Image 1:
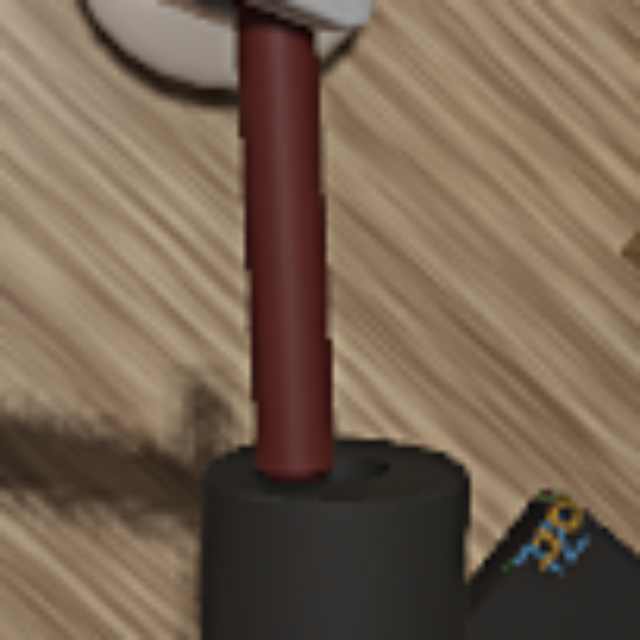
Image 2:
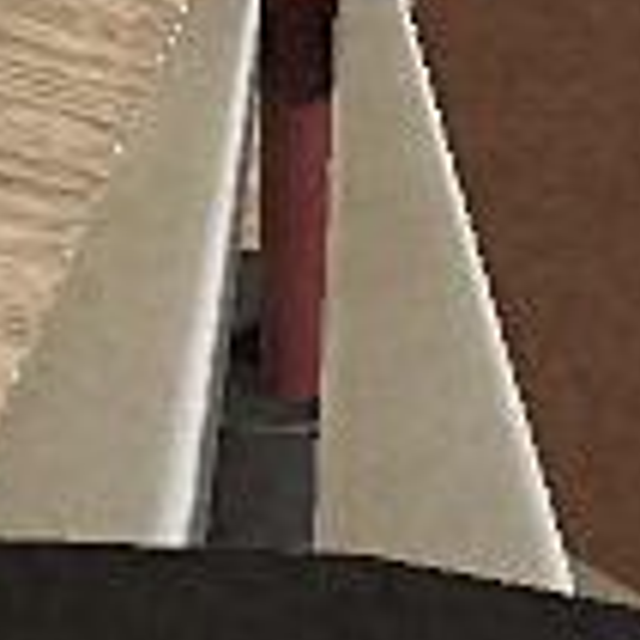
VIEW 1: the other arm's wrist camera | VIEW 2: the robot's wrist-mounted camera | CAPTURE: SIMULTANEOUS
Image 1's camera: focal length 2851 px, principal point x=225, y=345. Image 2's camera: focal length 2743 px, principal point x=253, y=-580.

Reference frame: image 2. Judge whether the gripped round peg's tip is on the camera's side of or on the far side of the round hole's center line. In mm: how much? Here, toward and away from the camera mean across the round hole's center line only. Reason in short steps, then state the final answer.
Image 2: leading end at x=294, y=380, round hole at x=270, y=334
Image 1: leading end at x=296, y=477, round hole at x=335, y=467
Let g be the gap along the axis, d the offset away from image 2's camera, and s the offset to the right in image 2
s ≈ 2.2 mm
In image 2 it looks -2.8 mm out along the axis: 0.68 g + 0.73 d - 0.01 s = -2.8
In image 1 it looks -0.7 mm out along the axis: 0.97 g + 0.13 d - 0.22 s = -0.7
Solving: g = 0.3 mm, d = -4.1 mm
Answer: 4.1 mm to the camera's side
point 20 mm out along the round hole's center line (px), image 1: x=339, y=152
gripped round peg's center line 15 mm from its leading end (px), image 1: x=285, y=235
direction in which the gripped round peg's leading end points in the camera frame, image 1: [0.05, 0.99, 0.13]
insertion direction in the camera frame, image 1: [0.00, 0.98, 0.21]
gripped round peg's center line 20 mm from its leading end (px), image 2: x=297, y=167
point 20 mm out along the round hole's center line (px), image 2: x=300, y=125
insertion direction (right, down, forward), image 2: [-0.10, 0.87, 0.49]
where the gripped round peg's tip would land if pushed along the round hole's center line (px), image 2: x=293, y=384
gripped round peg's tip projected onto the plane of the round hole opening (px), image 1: x=296, y=482
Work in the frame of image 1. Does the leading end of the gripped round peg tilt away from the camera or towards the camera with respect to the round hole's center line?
towards
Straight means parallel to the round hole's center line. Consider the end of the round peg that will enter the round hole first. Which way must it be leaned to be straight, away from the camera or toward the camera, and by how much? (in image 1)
Away from the camera, 5°
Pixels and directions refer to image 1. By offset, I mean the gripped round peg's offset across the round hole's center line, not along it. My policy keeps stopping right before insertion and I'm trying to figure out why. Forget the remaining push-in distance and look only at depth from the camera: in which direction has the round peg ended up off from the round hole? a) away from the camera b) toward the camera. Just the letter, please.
b
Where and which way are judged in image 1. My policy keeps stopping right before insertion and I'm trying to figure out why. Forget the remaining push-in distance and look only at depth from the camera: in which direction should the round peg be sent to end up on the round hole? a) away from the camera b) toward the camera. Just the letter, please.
a
